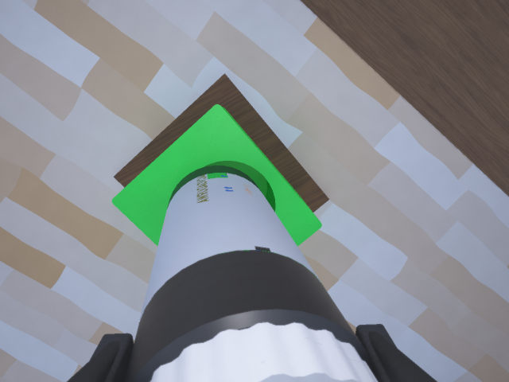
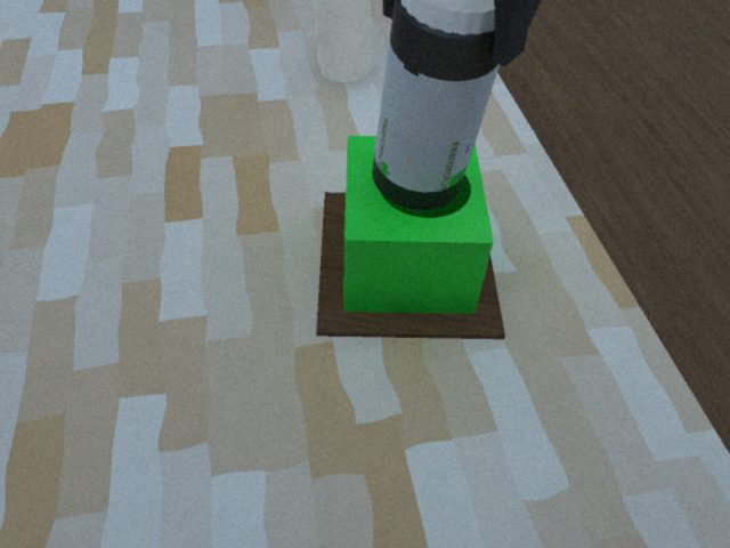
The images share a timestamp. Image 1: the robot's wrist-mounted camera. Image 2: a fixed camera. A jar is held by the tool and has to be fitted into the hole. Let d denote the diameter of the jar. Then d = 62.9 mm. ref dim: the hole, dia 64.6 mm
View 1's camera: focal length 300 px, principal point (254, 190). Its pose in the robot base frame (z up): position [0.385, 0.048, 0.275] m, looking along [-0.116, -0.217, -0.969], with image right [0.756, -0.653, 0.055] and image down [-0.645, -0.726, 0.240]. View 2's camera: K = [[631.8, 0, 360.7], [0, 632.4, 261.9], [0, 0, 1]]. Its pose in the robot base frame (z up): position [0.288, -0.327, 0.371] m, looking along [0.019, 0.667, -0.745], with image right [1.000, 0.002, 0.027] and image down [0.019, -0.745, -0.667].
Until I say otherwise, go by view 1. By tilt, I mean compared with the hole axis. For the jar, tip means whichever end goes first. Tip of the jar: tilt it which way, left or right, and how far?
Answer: 8° to the right

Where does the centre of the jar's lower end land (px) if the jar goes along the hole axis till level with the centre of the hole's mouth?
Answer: (217, 208)

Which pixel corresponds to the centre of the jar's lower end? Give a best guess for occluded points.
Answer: (217, 210)

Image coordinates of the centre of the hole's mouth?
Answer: (228, 207)

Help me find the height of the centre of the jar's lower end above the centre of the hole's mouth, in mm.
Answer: 4.5 mm

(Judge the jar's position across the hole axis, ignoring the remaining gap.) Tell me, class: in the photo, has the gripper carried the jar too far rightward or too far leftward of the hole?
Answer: It has carried it too far leftward.

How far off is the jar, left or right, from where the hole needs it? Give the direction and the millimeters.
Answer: 7.1 mm left

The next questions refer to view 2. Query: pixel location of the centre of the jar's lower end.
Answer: (416, 176)

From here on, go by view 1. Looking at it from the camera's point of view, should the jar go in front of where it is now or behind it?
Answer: front

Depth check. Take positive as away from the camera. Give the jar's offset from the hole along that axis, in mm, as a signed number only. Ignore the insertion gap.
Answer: +1.8

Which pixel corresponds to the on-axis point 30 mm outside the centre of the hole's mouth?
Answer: (226, 223)

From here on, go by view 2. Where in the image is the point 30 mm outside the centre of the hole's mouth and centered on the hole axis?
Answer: (429, 151)

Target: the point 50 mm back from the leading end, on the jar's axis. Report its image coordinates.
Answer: (428, 123)

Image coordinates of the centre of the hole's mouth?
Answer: (424, 185)

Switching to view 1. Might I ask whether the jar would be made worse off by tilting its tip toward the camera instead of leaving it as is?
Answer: Yes

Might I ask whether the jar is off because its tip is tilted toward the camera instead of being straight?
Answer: Yes

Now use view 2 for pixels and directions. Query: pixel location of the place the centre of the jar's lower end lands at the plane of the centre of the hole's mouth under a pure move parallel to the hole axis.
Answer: (416, 181)

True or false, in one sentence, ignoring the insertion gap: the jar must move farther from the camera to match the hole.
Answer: False, it must not move farther from the camera.

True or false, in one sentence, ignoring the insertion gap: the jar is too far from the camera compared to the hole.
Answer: True, it is too far from the camera.

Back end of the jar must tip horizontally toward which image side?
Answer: Left

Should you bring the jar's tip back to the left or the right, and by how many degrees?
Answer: The right, 4°
